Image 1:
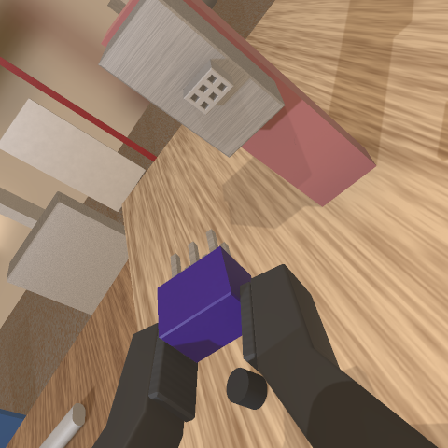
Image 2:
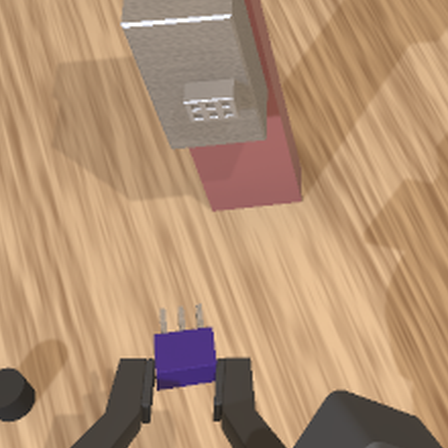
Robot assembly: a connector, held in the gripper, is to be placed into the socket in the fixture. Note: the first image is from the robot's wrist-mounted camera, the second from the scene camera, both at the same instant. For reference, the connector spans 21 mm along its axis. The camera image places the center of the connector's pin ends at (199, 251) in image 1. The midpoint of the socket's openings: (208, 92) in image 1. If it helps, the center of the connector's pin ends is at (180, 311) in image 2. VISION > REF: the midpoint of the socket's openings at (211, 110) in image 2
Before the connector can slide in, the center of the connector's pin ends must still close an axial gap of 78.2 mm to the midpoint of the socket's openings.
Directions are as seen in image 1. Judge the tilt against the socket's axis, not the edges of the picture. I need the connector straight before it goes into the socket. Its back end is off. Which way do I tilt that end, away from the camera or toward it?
Away from the camera.
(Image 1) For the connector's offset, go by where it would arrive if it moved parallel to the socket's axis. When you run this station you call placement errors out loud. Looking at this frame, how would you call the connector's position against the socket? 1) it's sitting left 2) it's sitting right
1
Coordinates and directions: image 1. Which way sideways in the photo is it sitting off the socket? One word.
left
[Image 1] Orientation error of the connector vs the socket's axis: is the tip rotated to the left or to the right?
left
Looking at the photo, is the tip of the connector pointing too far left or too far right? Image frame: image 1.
It's pointing too far left.
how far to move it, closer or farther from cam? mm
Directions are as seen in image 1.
closer, 1 mm
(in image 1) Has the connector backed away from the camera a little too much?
Yes
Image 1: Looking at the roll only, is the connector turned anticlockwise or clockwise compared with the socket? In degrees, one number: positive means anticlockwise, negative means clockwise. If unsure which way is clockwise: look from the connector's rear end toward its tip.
-13
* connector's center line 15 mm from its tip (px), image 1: (208, 302)
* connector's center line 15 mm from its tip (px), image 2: (184, 357)
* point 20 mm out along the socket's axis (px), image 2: (209, 157)
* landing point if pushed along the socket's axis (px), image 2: (194, 106)
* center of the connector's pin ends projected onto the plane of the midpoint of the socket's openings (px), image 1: (193, 97)
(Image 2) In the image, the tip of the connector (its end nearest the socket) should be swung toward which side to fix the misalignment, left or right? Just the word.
right
